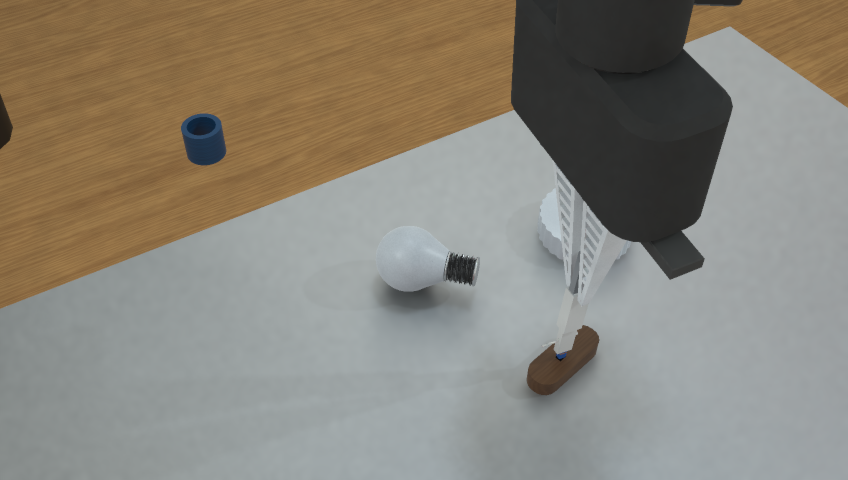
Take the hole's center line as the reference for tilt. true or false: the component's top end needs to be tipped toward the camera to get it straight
true
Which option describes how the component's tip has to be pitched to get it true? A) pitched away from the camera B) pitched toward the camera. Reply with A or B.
A
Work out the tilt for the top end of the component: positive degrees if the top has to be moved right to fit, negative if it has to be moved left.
-2°
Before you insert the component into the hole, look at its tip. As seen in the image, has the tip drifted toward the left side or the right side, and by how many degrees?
The left side, 2 degrees
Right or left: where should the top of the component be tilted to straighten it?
left
